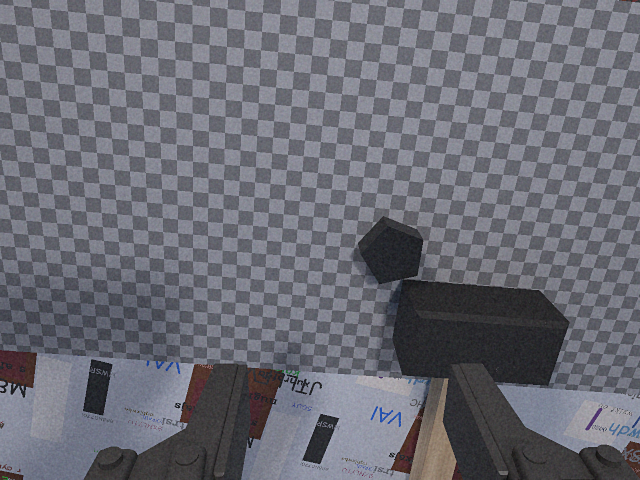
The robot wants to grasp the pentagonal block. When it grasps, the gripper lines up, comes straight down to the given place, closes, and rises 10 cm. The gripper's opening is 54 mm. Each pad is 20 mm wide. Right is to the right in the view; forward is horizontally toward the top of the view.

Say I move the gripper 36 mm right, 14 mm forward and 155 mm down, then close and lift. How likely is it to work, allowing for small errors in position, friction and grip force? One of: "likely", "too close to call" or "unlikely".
unlikely
